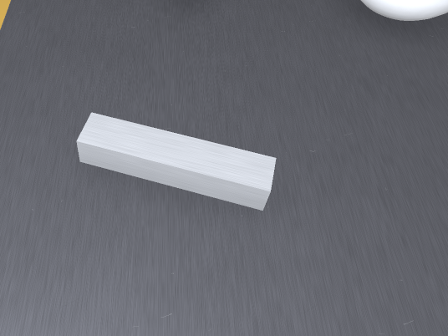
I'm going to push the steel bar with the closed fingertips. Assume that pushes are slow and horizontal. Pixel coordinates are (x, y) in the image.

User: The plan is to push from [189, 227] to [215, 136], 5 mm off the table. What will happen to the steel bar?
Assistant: It slides, and turns counterclockwise by about 45° (seen from above).
